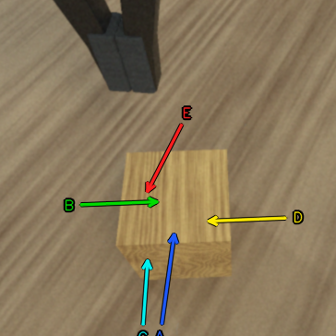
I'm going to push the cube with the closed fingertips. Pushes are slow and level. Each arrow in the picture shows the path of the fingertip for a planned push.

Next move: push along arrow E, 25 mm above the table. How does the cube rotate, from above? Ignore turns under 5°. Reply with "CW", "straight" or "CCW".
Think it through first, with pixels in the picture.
The push goes from (181, 124) to (147, 191).
In the picture, it goes mostly down.
The center of mass is at (182, 218).
The push's line passes left of the center of mass.
Pushing down, left of the center of mass, turns it counterclockwise.
Answer: CCW
